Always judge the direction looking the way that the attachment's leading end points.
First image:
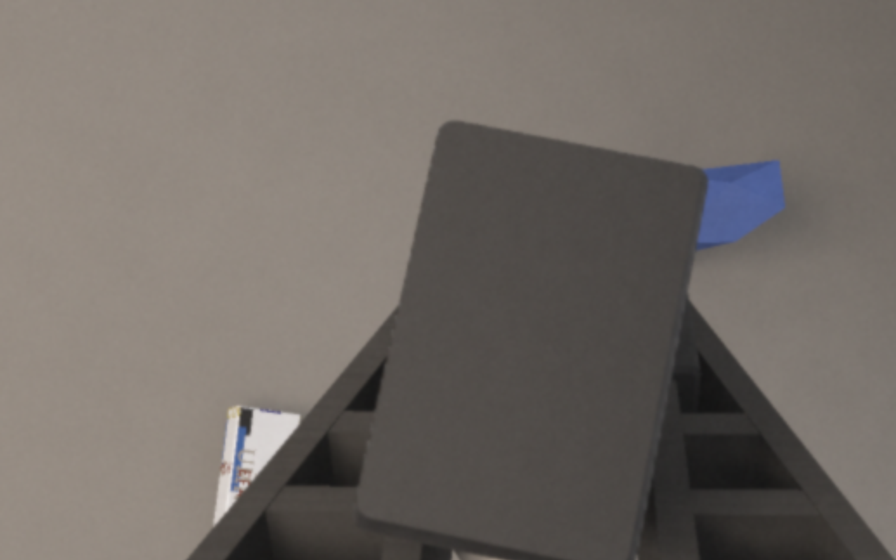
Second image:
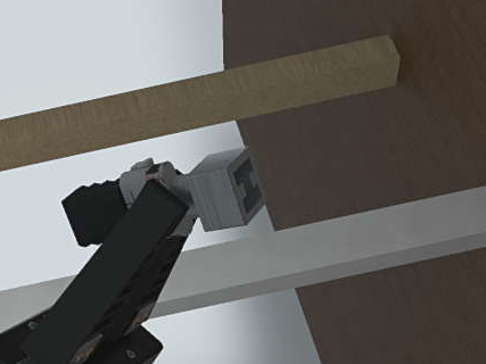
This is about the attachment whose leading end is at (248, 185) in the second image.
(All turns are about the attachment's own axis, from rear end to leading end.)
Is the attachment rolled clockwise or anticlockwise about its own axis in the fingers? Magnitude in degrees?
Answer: 11° clockwise

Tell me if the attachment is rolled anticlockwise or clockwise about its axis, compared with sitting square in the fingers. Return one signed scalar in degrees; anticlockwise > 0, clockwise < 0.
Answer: -11

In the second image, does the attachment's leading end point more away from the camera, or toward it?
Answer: Toward
